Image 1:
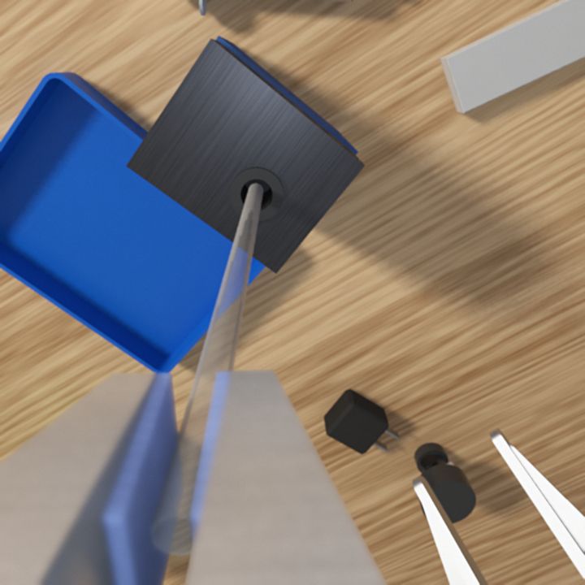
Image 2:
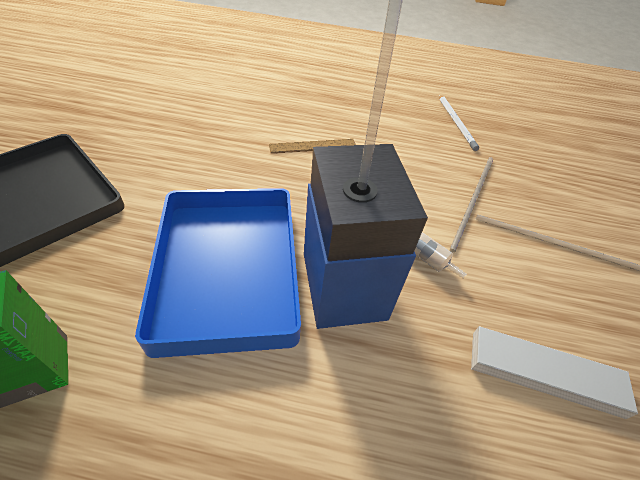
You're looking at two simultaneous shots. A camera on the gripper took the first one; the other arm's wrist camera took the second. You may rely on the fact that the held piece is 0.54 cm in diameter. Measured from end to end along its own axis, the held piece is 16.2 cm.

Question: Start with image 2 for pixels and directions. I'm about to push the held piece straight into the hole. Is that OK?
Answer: Yes. It's lined up and straight, so guide it straight in.
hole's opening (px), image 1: (256, 195)
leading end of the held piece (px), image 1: (256, 190)
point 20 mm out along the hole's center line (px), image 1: (255, 208)
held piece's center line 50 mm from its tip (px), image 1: (247, 227)
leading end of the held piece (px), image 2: (361, 186)
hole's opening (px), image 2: (360, 188)
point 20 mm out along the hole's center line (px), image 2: (365, 160)
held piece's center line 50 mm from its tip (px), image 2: (376, 107)
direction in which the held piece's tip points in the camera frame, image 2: [-0.06, 0.66, 0.75]
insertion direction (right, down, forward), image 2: [-0.07, 0.65, 0.76]
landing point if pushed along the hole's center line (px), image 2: (361, 187)
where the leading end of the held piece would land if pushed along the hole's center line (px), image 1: (256, 190)
